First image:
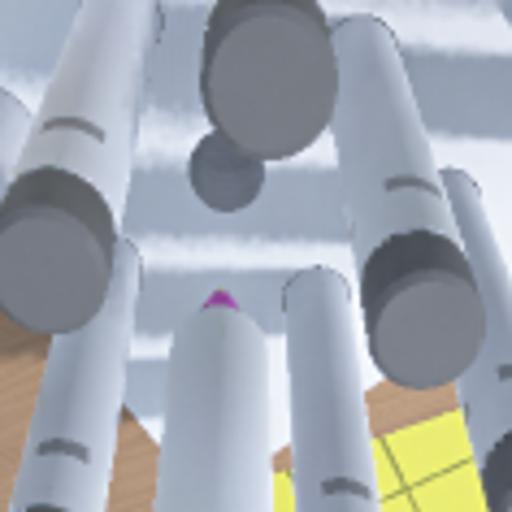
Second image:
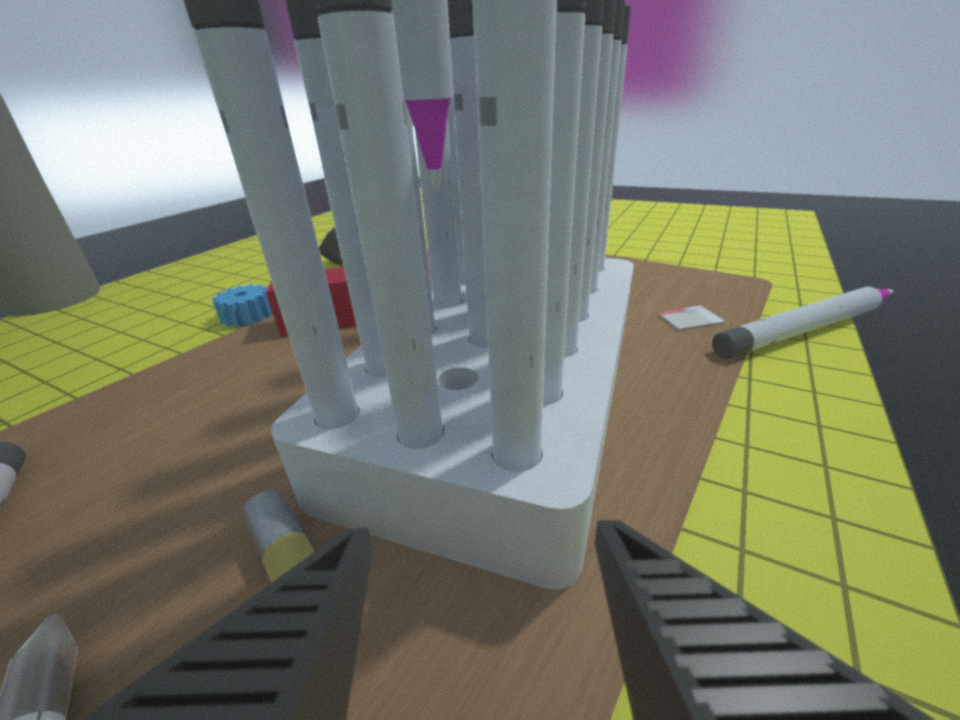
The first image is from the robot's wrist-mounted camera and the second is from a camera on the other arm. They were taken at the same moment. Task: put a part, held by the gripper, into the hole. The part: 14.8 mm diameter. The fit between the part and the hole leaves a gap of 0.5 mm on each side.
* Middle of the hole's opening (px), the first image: (226, 171)
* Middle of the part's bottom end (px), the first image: (221, 290)
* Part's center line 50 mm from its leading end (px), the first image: (216, 438)
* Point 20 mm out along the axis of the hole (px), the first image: (225, 205)
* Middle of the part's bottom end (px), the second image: (436, 190)
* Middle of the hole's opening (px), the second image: (458, 378)
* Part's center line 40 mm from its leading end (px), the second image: (421, 31)
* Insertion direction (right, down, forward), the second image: [0.05, 0.85, 0.53]
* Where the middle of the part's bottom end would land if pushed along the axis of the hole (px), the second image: (453, 374)
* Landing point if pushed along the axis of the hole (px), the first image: (226, 153)
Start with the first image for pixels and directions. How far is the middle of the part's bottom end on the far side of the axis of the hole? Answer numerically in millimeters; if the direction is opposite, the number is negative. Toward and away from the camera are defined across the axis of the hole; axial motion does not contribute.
-3
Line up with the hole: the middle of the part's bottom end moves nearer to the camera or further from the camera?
Further
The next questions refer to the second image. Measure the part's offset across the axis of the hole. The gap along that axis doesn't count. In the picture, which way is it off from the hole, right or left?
left
